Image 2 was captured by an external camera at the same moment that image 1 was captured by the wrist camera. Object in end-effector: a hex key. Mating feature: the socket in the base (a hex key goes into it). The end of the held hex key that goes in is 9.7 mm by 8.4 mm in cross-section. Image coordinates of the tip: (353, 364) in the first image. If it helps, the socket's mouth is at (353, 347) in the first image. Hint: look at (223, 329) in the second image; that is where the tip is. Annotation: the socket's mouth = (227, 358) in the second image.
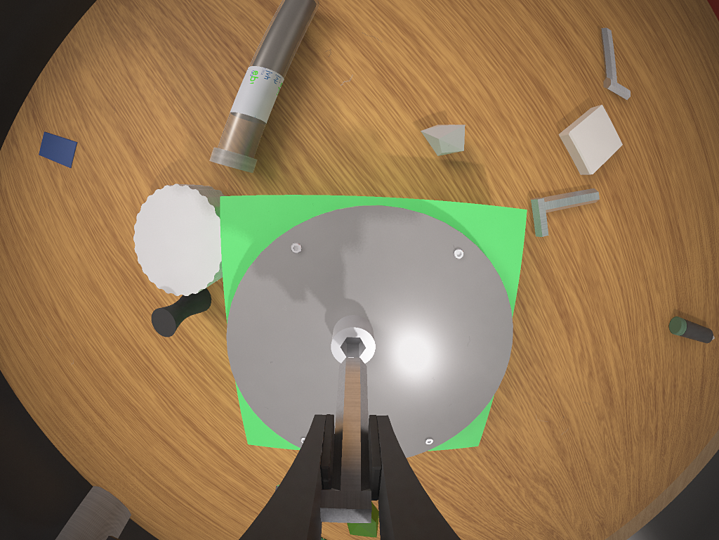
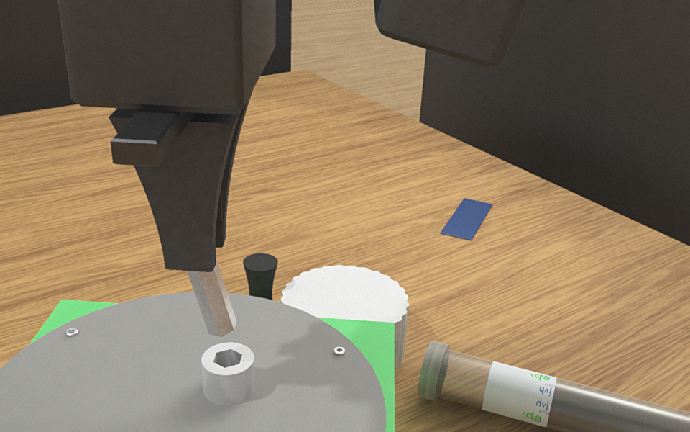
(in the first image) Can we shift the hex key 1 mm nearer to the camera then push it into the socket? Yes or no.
No. Swing the hex key's tail end 14° nearer to the camera, pivoting on its tip. Then make that move, and guide it straight in.
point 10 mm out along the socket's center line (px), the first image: (353, 360)
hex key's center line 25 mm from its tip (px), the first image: (351, 422)
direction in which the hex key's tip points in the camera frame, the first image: [0.00, -0.47, 0.88]
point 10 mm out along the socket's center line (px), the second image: (226, 333)
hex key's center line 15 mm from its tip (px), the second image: (210, 290)
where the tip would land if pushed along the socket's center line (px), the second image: (224, 358)
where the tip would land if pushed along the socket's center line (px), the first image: (353, 349)
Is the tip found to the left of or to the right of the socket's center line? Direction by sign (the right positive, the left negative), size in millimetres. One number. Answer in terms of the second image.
-1
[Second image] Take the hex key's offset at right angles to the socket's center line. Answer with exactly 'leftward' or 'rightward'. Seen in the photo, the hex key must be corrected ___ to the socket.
rightward
